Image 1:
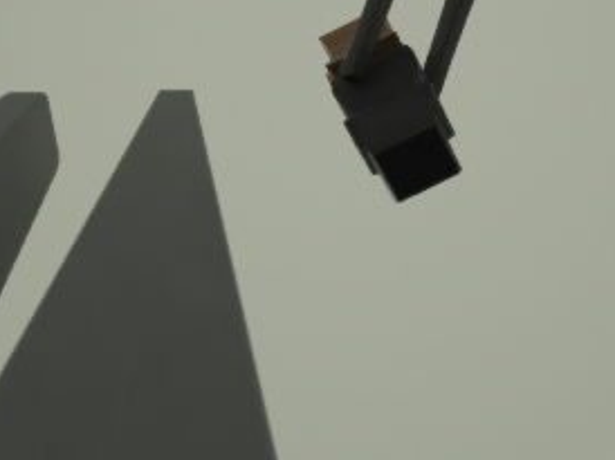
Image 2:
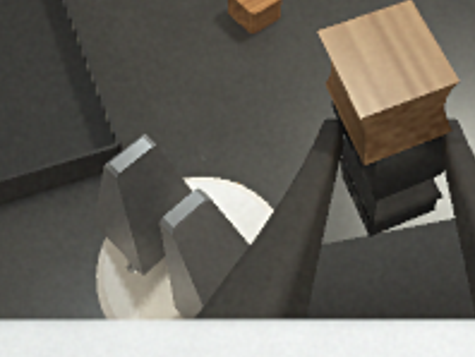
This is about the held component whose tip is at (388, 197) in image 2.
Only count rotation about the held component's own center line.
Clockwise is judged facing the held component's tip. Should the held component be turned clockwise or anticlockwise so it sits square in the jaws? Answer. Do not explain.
anticlockwise
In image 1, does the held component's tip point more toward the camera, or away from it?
toward
